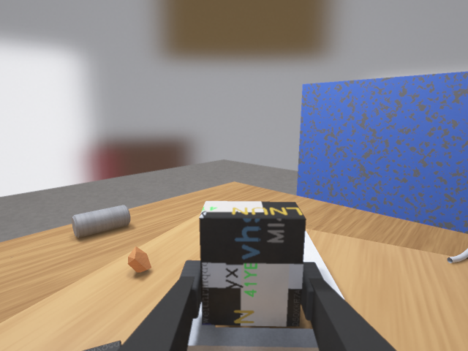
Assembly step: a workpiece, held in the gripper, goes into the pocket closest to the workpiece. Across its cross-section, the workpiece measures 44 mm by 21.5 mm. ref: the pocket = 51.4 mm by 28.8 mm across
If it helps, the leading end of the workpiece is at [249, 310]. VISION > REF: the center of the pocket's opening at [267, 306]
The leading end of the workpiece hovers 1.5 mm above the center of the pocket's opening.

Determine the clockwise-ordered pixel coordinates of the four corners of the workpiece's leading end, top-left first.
[208, 295], [289, 297], [298, 326], [203, 325]
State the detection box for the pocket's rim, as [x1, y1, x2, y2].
[214, 288, 327, 329]
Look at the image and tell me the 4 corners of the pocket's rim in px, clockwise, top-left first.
[219, 288], [311, 289], [327, 329], [214, 327]
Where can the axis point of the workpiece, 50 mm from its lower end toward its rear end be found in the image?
[251, 213]
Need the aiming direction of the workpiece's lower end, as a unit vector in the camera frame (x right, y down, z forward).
[0.00, 0.98, 0.22]
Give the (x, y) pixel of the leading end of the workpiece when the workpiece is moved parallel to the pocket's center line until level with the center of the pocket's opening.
[249, 312]
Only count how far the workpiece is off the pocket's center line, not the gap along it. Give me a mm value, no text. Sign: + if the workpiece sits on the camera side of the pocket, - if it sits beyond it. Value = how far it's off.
5
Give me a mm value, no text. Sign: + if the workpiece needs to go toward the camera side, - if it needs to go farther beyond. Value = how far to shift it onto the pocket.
-5
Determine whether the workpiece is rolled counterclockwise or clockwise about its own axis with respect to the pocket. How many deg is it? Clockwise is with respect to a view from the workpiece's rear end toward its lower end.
0.0°
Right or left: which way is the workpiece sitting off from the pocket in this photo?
left
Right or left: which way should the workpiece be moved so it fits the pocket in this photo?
right
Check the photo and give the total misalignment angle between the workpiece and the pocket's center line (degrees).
0.0°
